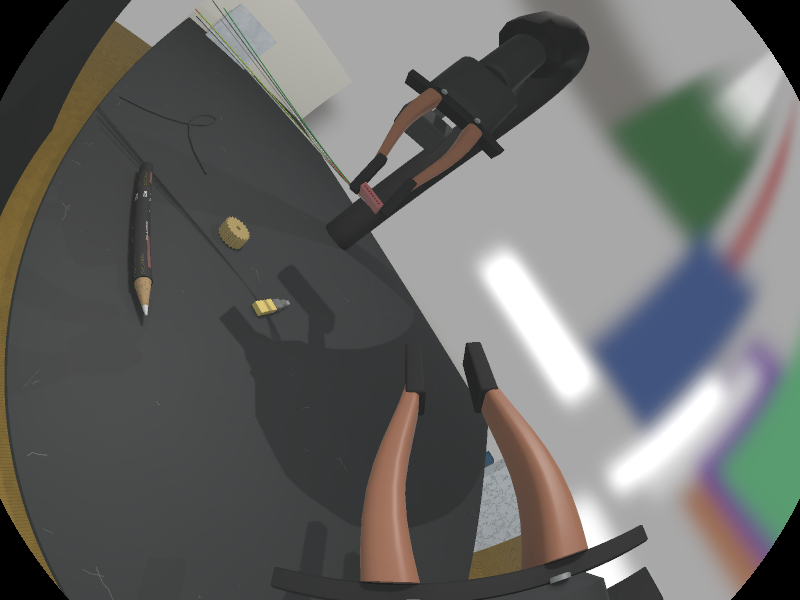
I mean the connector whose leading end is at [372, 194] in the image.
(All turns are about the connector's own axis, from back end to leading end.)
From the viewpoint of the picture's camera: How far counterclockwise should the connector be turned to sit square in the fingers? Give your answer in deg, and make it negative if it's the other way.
+13

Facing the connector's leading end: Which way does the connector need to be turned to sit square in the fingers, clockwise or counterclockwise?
Counterclockwise
